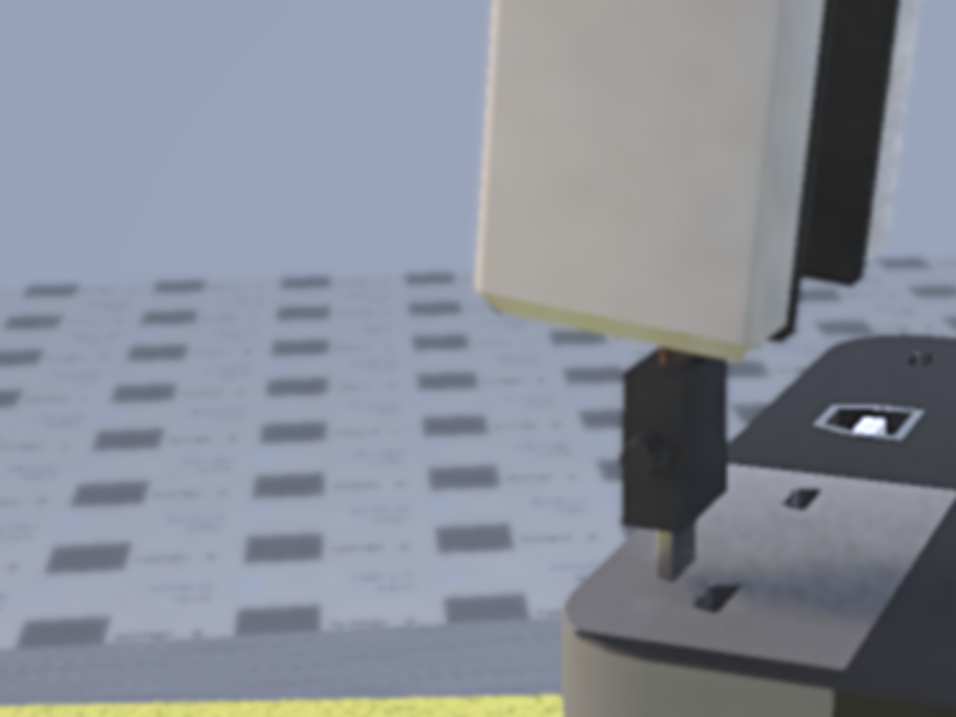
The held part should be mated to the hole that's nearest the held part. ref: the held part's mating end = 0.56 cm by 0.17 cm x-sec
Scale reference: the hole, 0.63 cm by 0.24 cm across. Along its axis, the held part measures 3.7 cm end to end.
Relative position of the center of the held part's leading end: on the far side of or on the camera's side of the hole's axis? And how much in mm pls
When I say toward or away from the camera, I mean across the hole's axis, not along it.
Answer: 3.2 mm to the far side
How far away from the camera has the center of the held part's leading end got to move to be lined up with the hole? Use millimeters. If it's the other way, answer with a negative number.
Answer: -3.2
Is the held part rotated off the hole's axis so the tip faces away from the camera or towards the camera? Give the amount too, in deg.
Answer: 0 degrees
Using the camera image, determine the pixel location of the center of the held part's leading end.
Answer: (675, 569)
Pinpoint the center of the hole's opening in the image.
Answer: (715, 596)
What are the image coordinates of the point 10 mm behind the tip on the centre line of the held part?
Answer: (676, 454)
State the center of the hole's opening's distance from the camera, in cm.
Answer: 16.0 cm
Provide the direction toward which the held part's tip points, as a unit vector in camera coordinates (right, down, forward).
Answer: [0.00, 0.95, 0.32]
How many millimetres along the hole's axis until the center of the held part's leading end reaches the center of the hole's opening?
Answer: 0.9 mm
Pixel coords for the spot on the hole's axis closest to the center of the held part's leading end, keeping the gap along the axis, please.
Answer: (715, 585)
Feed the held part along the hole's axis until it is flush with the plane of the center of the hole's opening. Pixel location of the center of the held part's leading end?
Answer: (675, 580)
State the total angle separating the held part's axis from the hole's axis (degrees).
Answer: 0
